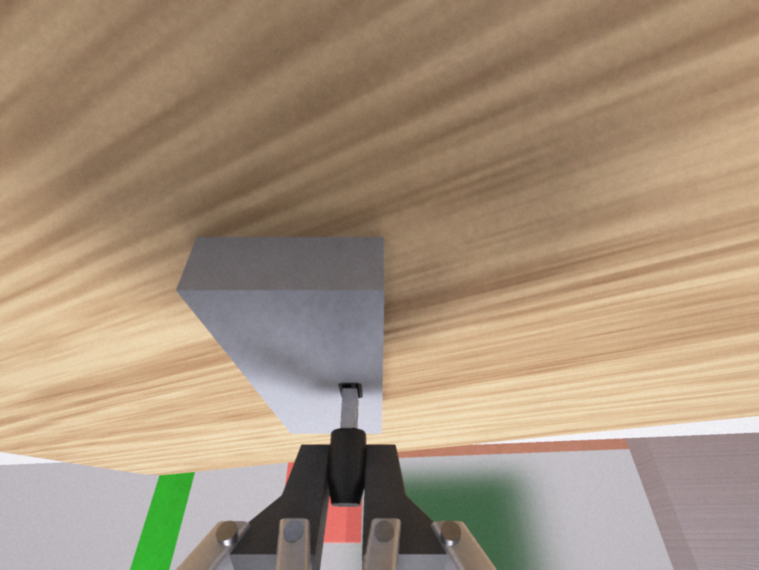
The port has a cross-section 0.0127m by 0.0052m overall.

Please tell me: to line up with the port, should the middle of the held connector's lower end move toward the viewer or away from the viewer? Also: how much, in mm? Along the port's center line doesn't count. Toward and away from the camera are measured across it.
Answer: 0.1 mm toward
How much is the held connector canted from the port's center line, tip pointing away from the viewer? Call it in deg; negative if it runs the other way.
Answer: 0.3
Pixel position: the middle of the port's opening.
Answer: (351, 390)
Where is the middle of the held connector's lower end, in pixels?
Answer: (350, 394)
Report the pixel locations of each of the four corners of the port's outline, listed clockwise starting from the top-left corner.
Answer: (341, 383), (358, 383), (360, 397), (344, 397)
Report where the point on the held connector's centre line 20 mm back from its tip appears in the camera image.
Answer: (347, 462)
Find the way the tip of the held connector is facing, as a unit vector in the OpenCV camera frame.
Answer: [0.00, -0.81, 0.58]
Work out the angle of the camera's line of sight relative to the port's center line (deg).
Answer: 70.9
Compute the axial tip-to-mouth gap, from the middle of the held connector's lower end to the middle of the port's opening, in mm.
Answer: 1.1
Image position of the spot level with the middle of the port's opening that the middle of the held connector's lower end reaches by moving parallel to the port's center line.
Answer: (351, 390)
